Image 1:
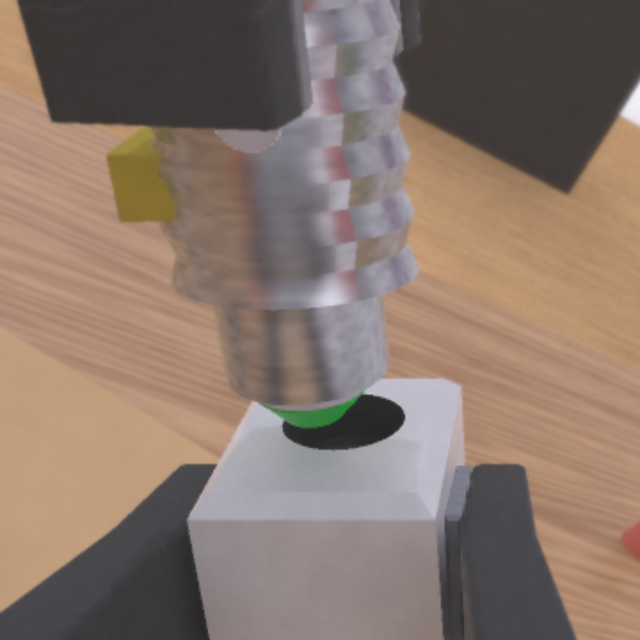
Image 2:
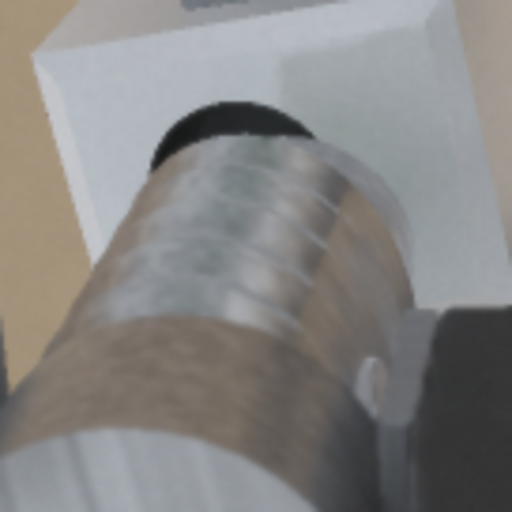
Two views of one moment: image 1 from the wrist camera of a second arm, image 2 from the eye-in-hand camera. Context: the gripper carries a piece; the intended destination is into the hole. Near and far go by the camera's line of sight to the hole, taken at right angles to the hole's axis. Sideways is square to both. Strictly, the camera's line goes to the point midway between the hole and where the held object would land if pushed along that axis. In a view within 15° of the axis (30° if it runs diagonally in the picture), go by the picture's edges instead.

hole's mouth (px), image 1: (344, 420)
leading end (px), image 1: (314, 414)
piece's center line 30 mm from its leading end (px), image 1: (282, 172)
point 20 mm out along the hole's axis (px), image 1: (328, 272)
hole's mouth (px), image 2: (243, 191)
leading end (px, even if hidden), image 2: (302, 224)
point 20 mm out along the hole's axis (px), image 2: (196, 284)
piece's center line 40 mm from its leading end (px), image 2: (215, 446)
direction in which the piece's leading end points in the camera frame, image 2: [-0.01, -0.38, 0.92]
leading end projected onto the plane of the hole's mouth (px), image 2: (309, 209)
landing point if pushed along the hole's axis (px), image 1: (317, 439)
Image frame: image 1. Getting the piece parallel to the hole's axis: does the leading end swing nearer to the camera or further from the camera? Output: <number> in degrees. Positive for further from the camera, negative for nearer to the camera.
0
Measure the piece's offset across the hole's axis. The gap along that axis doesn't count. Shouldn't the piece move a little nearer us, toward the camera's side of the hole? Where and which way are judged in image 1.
No
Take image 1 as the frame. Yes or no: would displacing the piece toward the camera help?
No
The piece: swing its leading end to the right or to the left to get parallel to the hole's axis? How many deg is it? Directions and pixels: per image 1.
left, 1 degree
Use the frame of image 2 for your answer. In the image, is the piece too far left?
No
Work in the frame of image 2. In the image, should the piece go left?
Yes
